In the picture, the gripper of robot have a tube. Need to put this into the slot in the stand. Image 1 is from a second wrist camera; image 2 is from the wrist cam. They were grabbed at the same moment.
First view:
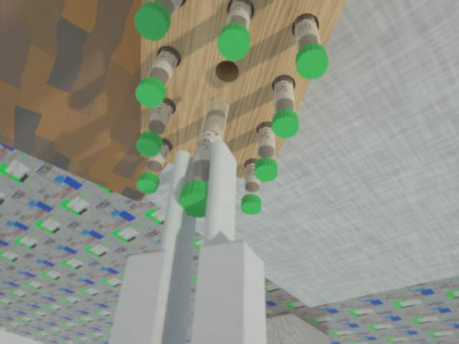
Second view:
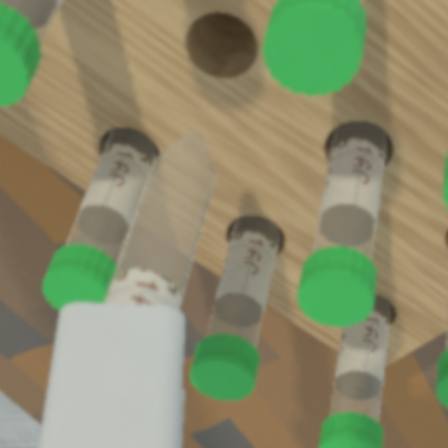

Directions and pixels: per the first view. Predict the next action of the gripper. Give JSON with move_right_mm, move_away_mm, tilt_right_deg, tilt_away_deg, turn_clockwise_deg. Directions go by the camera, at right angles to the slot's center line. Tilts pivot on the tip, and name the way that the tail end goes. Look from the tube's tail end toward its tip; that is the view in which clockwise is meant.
{"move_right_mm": 1.0, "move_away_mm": -0.9, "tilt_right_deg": 0, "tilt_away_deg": 0, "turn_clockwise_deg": 0}
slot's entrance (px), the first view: (227, 71)
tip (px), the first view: (220, 95)
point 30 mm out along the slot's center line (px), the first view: (222, 95)
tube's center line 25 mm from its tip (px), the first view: (215, 120)
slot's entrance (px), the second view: (221, 46)
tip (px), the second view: (195, 137)
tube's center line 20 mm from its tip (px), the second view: (173, 205)
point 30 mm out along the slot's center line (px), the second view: (193, 134)
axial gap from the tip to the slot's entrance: 29 mm
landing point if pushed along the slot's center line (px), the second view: (222, 51)
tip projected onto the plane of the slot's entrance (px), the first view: (225, 72)

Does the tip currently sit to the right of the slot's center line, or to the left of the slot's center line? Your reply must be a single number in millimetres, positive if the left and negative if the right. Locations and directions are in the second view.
-1
